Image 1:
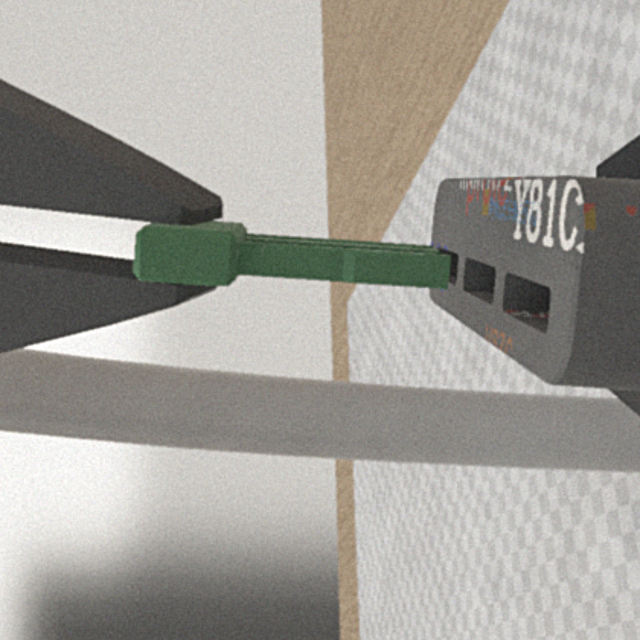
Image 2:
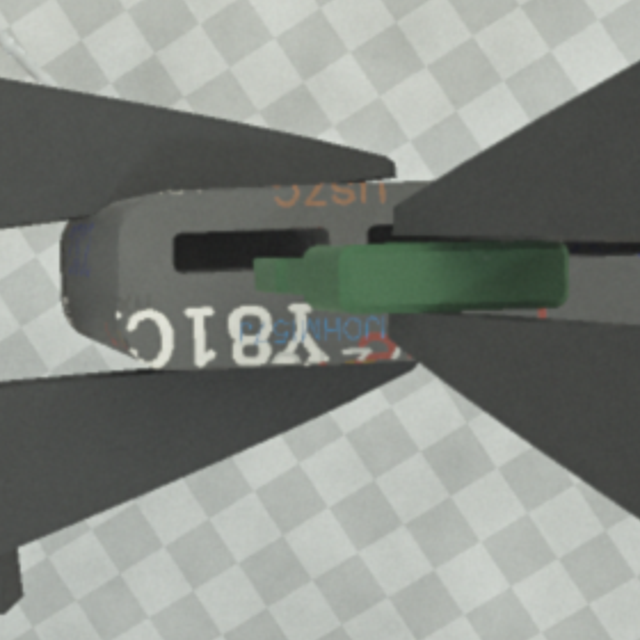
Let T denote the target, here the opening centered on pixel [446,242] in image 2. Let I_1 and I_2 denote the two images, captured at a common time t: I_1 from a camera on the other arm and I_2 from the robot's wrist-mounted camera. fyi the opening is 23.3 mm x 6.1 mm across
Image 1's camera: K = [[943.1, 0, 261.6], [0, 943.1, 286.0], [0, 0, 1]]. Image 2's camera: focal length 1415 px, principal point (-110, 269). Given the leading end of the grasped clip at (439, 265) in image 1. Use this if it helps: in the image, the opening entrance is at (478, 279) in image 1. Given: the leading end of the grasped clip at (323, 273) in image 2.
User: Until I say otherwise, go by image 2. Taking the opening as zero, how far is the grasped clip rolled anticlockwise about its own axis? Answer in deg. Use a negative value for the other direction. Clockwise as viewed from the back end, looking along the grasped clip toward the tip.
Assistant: -1

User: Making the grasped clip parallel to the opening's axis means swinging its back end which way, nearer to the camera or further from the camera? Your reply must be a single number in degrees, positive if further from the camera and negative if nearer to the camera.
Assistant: -2

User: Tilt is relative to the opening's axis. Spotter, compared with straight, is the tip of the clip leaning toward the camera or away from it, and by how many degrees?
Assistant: Toward the camera, 2°

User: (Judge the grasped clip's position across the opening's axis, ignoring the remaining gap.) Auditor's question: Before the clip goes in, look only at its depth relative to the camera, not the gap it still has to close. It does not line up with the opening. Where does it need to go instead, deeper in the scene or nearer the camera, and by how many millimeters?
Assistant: Deeper in the scene, 21.3 mm

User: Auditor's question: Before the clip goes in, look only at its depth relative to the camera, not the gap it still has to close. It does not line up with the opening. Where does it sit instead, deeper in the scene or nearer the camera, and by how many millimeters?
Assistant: Nearer the camera, 21.3 mm

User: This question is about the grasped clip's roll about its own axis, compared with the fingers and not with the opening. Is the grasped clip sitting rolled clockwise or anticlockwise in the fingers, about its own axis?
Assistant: Anticlockwise

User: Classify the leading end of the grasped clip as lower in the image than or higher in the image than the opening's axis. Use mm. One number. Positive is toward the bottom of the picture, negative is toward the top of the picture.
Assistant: 4.6
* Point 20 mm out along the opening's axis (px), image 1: (361, 271)
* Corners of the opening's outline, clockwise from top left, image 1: (465, 256), (496, 267), (492, 306), (462, 289)
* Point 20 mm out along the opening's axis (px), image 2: (504, 241)
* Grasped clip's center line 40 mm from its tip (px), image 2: (446, 276)
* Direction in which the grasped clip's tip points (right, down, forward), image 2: [-0.04, -0.01, 1.00]
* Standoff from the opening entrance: 11.0 mm
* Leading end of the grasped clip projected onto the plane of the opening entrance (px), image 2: (301, 271)
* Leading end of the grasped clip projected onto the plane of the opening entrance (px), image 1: (513, 270)
